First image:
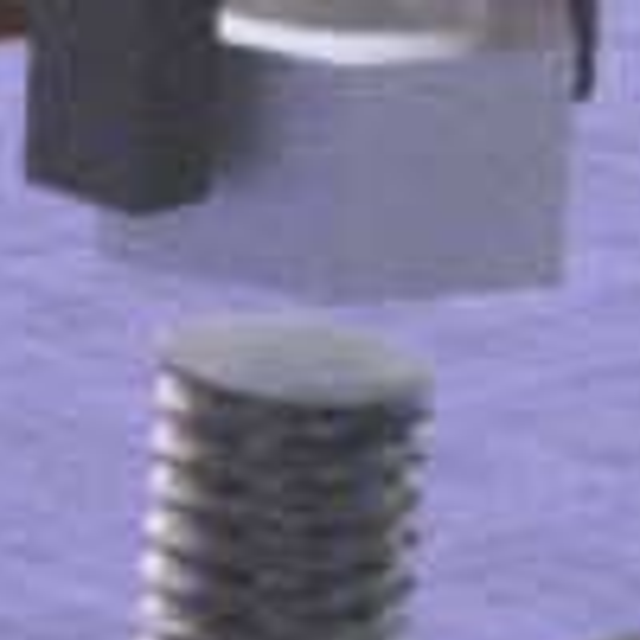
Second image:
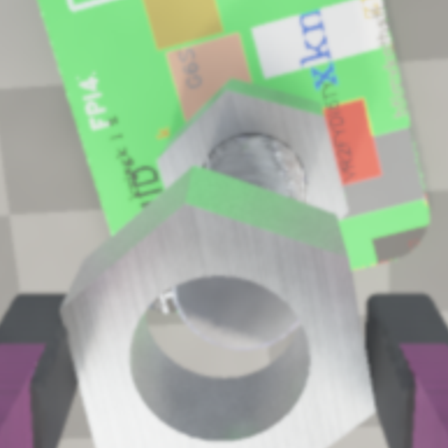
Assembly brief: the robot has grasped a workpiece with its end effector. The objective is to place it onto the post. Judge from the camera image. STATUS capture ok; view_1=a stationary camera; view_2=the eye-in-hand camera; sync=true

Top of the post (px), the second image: (241, 284)
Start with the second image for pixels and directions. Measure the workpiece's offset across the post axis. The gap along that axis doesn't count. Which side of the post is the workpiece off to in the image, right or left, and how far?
Left, 2 mm
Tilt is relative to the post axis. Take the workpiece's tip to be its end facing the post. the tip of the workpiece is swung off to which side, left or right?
left
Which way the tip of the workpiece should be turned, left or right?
It should be turned to the right.
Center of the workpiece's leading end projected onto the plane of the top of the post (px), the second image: (226, 284)
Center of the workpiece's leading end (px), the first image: (326, 237)
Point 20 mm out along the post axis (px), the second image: (236, 331)
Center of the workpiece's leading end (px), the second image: (223, 304)
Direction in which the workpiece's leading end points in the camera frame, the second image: [0.02, -0.33, 0.94]
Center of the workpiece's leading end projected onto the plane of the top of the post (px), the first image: (316, 344)
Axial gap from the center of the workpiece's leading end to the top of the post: 9 mm
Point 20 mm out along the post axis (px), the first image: (318, 117)
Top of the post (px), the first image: (298, 348)
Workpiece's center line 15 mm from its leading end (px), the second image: (220, 344)
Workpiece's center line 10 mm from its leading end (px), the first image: (332, 121)
